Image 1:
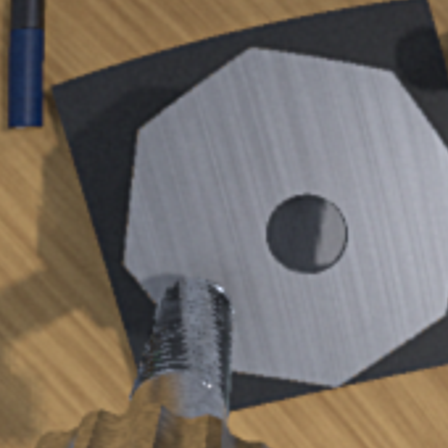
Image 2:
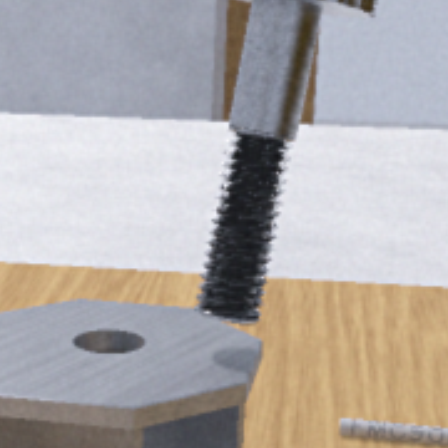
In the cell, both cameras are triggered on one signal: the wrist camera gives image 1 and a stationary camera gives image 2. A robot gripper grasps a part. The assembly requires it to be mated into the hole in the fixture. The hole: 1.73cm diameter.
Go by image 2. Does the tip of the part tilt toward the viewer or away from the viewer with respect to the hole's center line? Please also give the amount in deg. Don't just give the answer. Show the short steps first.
If it were straight, the part would be seen about 72° from end-on
It's seen about 82° from end-on
Its back end leans 82 - 72 = 10° away from the viewer, so its tip points toward the viewer
=> toward, 10°
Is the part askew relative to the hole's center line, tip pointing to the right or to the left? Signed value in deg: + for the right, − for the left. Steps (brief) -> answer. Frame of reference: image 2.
Tip at (226, 317)
50 mm back along its center line: (268, 99)
If it were straight, that would be at (235, 98)
The difference has a component of 35.4 px to the right
At about 4.55 px/mm, that's 35.4 / 4.55 = 7.8 mm
Its back end leans asin(7.8 / 50) = 9° that way, so its tip points to the left
=> -9
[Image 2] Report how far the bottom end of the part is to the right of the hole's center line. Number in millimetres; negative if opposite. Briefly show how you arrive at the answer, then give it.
Tip at (226, 317), hole at (109, 341)
Gap along the axis ≈ 8.7 mm
Pushed straight in, it lands at (224, 353)
Its miss has a component of 115.7 px to the right
Scale that way ≈ 4.28 px/mm
Offset = 115.7 / 4.28 = 27.0 mm
=> 27.0
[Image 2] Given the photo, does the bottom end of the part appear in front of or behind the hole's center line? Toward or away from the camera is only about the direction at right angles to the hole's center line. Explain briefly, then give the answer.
Tip at (226, 317), hole at (109, 341)
Gap along the axis ≈ 8.7 mm
Pushed straight in, it lands at (224, 353)
Its miss has a component of 8.6 px toward the viewer
Scale that way ≈ 1.41 px/mm
Offset = 8.6 / 1.41 = 6.1 mm
=> in front
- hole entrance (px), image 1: (307, 234)
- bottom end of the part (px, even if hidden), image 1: (195, 312)
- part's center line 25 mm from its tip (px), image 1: (186, 366)
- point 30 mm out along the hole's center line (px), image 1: (318, 245)
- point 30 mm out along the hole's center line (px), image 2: (111, 217)
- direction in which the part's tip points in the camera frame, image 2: [-0.18, 0.97, 0.16]
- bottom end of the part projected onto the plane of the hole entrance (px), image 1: (199, 305)
